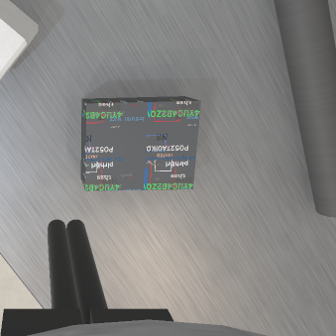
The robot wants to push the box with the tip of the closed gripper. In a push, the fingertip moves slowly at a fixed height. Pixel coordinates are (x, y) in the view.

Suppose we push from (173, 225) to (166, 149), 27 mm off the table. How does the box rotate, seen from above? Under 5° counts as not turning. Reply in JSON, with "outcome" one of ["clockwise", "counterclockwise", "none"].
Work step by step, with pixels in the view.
In the view, it goes mostly up.
The center of mass is at (136, 142).
The push's line passes right of the center of mass.
Pushing up, right of the center of mass, turns it counterclockwise.
Answer: {"outcome": "counterclockwise"}
